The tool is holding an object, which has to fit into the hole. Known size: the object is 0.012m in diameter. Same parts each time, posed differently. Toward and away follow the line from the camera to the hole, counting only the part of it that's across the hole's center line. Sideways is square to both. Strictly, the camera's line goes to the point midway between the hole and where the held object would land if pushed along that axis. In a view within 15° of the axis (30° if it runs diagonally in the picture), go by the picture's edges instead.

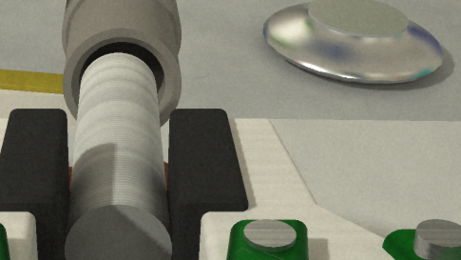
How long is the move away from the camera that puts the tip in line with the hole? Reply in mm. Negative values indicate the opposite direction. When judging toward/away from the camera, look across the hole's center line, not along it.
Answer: 1.9
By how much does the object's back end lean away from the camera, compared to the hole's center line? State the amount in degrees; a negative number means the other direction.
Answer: 0
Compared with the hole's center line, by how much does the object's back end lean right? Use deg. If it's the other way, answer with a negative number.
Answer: 0
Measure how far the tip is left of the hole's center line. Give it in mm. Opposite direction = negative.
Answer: 0.6

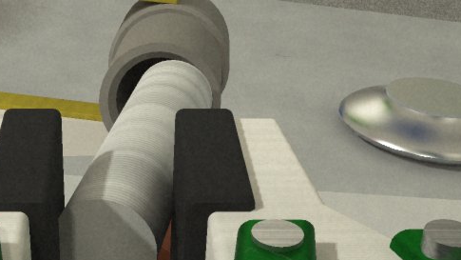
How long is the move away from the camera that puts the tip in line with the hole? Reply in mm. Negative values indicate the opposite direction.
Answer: 2.3
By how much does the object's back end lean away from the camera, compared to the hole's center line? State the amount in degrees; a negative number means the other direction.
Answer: 6
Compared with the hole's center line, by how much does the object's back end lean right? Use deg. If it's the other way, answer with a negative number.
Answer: -5
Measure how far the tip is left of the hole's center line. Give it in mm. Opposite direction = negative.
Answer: -2.1

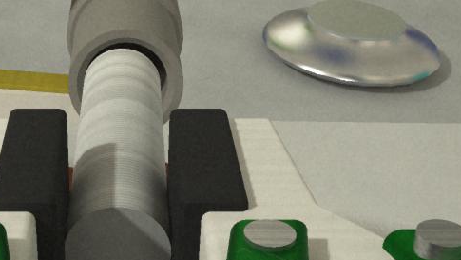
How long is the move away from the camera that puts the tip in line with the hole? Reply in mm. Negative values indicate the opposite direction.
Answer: 4.3
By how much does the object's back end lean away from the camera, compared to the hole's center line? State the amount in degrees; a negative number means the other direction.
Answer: 1
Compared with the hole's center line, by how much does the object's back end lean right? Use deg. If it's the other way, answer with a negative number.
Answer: -1
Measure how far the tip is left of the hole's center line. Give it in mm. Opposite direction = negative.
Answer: 0.6

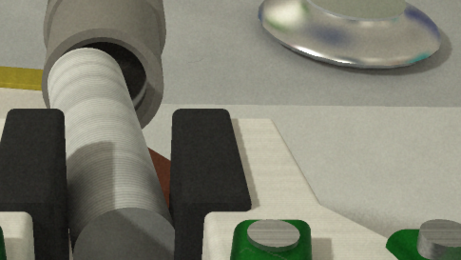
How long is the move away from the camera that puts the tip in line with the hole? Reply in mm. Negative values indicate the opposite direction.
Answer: 1.4
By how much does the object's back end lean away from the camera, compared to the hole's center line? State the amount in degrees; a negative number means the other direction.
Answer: -1
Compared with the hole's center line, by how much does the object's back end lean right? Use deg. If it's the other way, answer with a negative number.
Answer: 7
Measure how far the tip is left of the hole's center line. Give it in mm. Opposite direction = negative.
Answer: 2.7

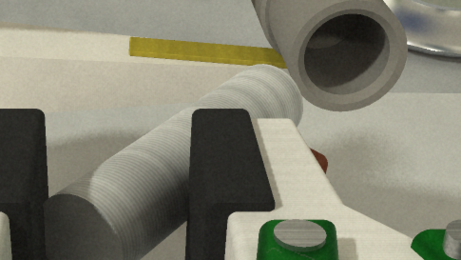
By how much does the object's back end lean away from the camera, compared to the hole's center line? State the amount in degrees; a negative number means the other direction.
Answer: -19
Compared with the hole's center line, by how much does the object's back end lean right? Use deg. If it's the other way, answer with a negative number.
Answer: -29
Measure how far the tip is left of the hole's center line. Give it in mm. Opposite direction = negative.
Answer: 14.3

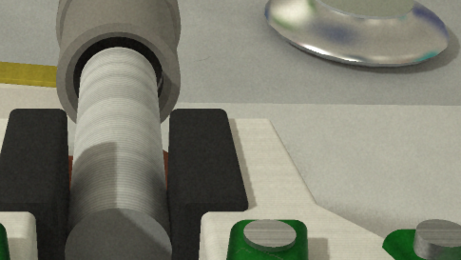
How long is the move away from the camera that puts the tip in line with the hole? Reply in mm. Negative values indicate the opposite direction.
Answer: 0.0
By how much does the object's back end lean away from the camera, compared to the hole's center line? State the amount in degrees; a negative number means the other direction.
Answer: 0
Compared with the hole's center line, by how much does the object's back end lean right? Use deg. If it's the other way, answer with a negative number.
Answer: 0
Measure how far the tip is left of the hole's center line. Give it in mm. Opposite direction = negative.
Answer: 0.0

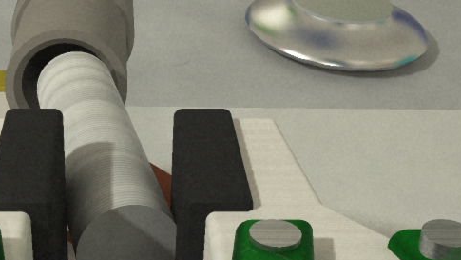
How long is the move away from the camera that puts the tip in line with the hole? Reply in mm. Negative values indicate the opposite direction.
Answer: 1.2
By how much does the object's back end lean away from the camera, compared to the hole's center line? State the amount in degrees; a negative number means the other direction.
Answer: -2
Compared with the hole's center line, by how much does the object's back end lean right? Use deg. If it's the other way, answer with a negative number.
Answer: 9
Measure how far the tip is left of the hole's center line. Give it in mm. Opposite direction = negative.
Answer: -1.4

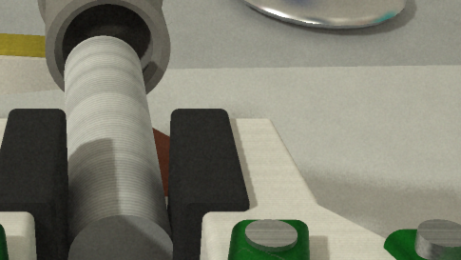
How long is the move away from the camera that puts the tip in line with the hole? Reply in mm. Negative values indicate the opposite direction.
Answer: -2.5
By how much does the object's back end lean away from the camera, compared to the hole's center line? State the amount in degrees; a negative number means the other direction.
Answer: 1
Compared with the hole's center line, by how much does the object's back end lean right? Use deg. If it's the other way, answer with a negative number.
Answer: 0
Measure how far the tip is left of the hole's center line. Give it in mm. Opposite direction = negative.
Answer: 1.2
